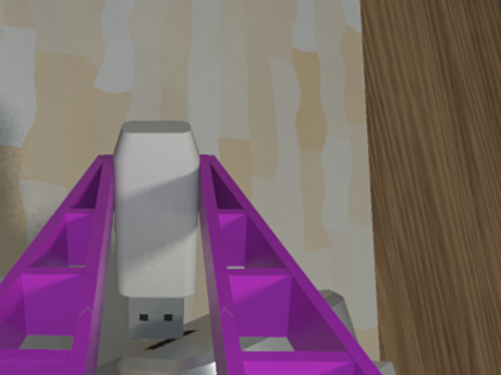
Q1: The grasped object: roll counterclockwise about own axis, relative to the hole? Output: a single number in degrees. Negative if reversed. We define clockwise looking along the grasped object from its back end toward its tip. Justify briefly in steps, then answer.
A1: Across its tip, its midline runs from (129,333) to (183,333)
Matched to the hole, that would run from (133,342) to (177,324)
So it's rolled about 35° clockwise
So: -35

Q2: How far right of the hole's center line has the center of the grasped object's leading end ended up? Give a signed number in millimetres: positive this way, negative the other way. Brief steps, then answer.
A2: Tip at (156,333), hole at (170,339)
Gap along the axis ≈ 2.7 mm
Pushed straight in, it lands at (159,344)
Its miss has a component of 12.2 px left
Scale that way ≈ 4.49 px/mm
Offset = 12.2 / 4.49 = 2.7 mm
So: -2.7

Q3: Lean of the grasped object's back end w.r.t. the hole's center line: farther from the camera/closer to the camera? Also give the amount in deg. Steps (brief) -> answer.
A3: If it were straight, the grasped object would be seen about 80° from end-on
It's seen about 54° from end-on
Its back end leans 80 - 54 = 26° closer to the camera, so its tip points farther from the camera
So: 26 degrees closer

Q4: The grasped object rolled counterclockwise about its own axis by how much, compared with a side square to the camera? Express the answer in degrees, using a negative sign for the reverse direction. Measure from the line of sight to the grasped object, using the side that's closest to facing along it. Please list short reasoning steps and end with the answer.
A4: Across its tip, its midline runs from (129,333) to (183,333)
Square to the camera, that would run from (129,333) to (183,333)
So it's rolled about 0°
So: 0

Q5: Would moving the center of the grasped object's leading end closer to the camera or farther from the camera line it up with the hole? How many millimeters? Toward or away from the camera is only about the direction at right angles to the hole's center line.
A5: 1.5 mm farther

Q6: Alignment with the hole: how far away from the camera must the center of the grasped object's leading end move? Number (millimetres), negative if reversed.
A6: 1.5

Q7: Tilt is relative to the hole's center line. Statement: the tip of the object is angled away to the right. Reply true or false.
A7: false

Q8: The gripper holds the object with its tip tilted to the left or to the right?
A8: The tip is tilted to the left.
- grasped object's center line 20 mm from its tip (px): (156,254)
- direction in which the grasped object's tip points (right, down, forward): [0.01, 0.93, 0.38]
